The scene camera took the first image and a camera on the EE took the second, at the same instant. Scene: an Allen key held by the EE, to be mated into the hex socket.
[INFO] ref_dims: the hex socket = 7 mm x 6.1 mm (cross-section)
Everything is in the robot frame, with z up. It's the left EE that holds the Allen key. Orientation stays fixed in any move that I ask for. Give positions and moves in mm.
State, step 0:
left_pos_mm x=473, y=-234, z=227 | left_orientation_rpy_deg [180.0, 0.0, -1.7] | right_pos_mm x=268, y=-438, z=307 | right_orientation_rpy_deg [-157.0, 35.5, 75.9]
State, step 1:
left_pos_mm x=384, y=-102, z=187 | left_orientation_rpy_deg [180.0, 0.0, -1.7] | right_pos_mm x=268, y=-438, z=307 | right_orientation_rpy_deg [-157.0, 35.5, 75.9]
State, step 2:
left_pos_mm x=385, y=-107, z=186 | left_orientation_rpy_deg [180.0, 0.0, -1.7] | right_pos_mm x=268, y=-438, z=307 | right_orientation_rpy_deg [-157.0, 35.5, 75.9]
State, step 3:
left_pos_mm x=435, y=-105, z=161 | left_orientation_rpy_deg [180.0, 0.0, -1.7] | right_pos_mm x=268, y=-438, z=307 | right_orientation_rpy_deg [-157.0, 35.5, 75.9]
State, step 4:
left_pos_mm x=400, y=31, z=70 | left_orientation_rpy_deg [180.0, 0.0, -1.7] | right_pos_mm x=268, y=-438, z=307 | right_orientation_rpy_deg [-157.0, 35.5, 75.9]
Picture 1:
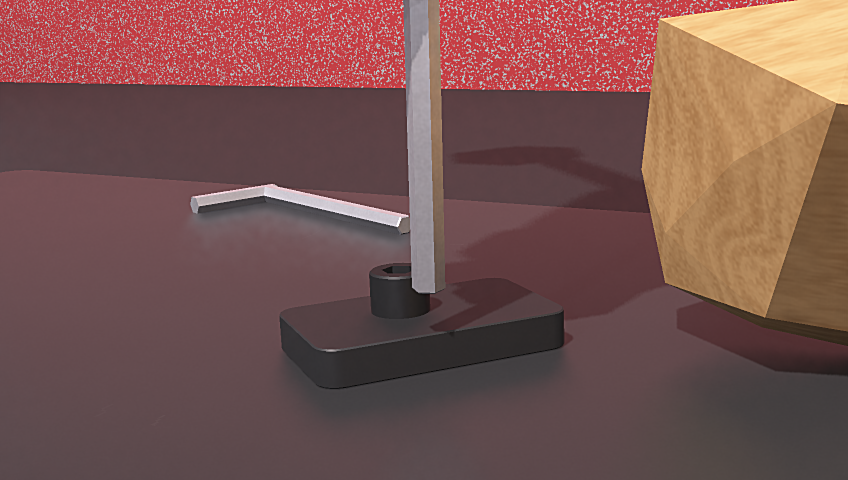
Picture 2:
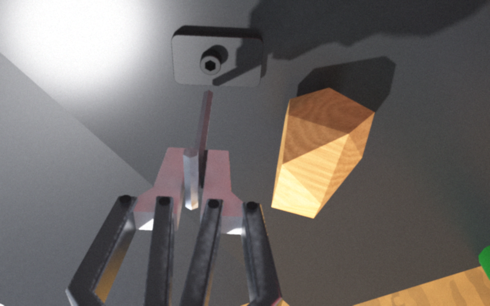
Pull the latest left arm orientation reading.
[180.0, 0.0, -1.7]
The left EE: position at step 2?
x=385, y=-107, z=186
